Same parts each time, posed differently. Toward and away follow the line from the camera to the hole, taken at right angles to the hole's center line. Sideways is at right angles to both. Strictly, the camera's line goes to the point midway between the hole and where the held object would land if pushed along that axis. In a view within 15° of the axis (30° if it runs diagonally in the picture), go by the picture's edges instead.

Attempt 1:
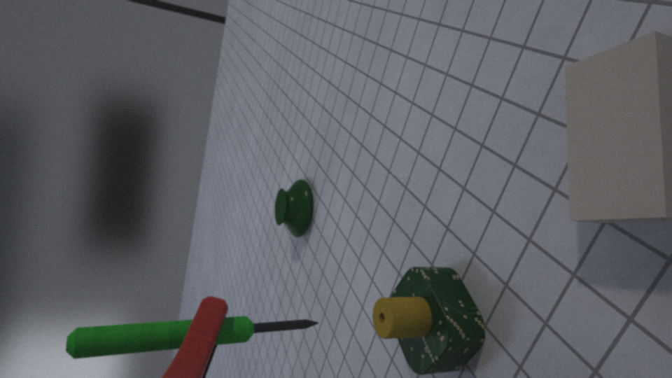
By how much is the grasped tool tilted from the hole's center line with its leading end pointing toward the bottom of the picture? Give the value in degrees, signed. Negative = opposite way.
-2
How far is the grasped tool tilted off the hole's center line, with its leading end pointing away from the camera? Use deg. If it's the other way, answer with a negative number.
2
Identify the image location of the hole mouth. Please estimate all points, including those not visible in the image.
(381, 318)
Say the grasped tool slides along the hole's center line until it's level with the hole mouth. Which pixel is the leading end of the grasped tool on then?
(386, 319)

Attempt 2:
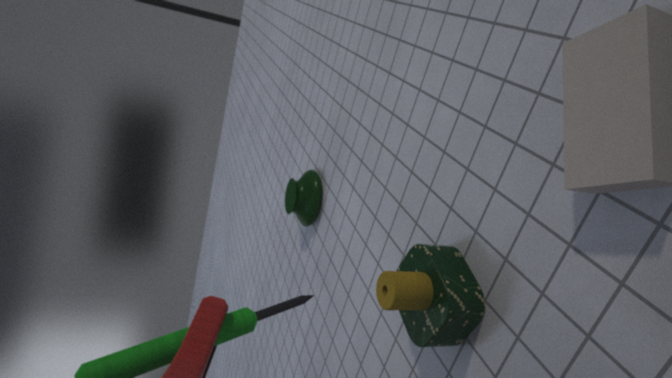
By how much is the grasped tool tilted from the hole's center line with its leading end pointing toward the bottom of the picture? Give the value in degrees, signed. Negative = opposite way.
-18
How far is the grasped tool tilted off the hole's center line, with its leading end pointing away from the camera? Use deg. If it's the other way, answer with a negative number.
10
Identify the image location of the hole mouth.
(384, 290)
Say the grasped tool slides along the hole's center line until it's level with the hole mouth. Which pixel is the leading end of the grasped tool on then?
(387, 296)

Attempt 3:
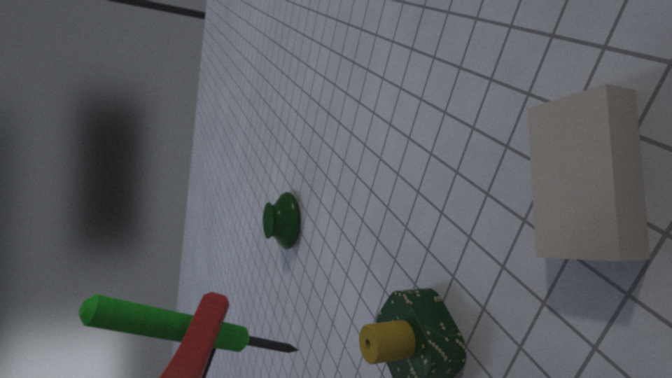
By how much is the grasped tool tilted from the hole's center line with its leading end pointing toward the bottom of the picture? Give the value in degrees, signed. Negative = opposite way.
13
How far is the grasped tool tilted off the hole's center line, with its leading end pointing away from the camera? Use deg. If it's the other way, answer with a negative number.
23
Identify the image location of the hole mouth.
(367, 344)
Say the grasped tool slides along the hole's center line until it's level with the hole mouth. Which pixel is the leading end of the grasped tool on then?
(370, 340)

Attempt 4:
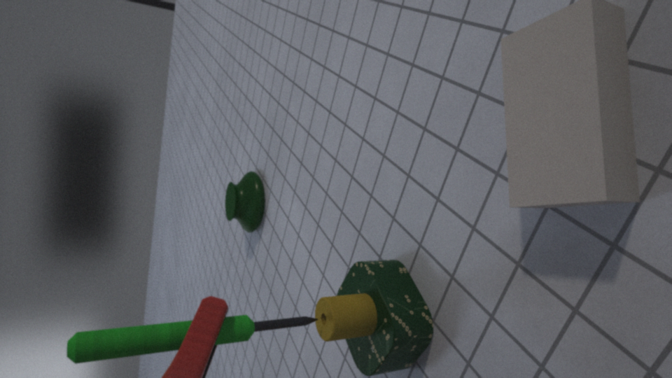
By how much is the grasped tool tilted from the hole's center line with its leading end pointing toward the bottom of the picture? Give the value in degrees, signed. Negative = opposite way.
0
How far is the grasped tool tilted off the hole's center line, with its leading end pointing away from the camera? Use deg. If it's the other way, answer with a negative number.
0
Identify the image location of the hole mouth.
(323, 319)
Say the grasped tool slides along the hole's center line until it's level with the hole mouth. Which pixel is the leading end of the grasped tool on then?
(323, 318)

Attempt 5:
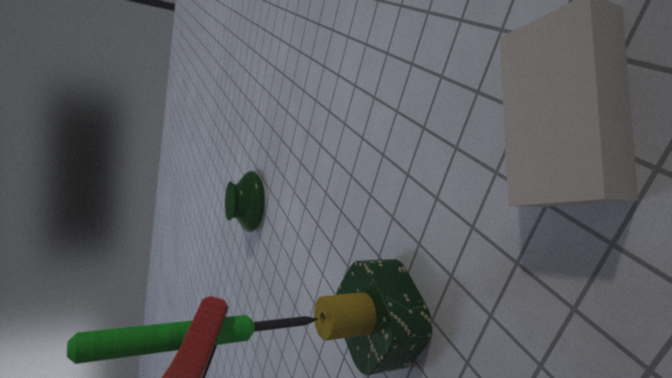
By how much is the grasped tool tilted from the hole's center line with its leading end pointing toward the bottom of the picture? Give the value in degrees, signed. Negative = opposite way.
0
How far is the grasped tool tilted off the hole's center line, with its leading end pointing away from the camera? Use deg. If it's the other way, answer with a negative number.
0
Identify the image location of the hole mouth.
(322, 318)
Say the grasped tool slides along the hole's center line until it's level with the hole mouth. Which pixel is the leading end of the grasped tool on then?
(322, 318)

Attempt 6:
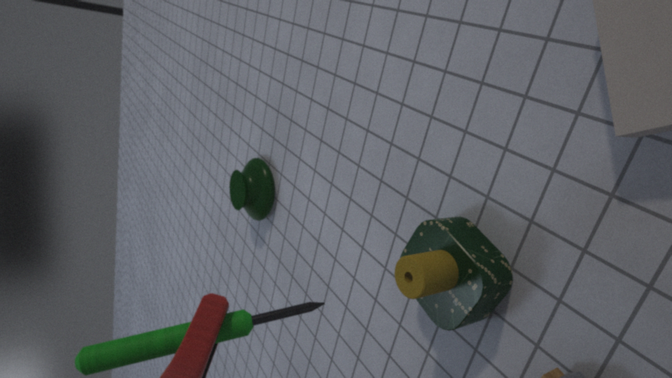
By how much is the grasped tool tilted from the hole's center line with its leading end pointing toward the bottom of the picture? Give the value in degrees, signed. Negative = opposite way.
-1
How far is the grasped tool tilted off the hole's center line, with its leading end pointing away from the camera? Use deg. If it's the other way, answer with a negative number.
-26
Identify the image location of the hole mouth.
(408, 277)
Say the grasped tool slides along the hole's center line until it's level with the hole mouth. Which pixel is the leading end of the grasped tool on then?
(395, 287)

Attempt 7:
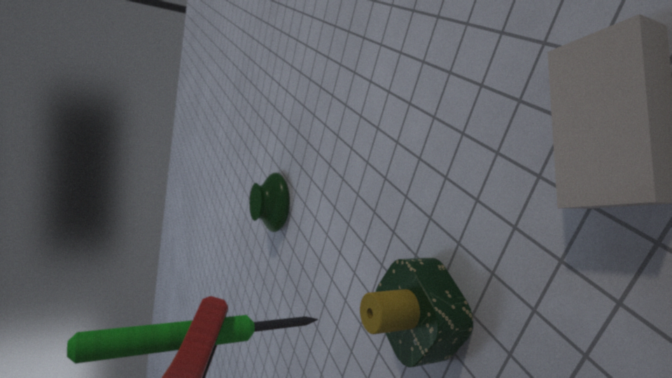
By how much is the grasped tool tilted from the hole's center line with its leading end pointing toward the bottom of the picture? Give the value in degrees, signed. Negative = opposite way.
0
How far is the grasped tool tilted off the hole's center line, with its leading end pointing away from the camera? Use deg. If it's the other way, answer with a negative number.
0
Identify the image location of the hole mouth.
(369, 313)
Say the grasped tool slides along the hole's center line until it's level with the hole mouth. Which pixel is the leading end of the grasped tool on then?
(369, 313)
